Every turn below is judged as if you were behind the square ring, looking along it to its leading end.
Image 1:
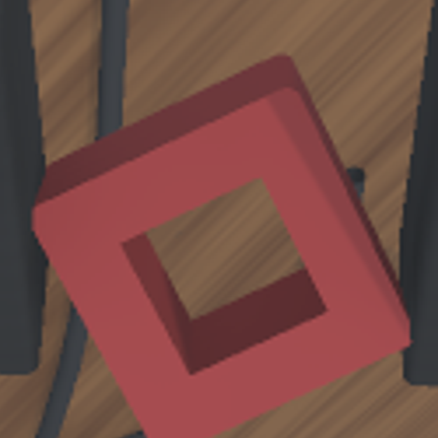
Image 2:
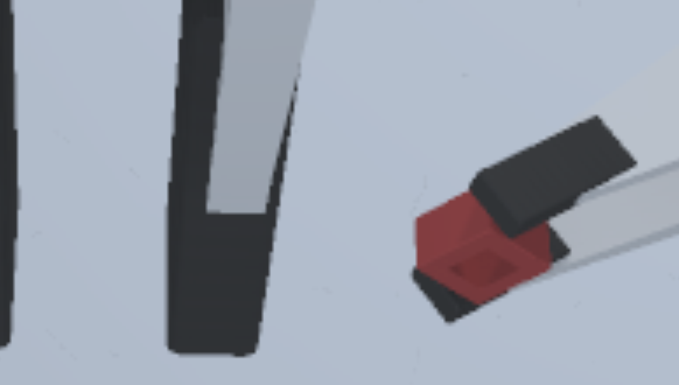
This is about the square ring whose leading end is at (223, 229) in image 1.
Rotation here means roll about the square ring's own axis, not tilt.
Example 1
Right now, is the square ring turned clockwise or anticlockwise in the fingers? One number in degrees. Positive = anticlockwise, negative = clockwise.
27.7
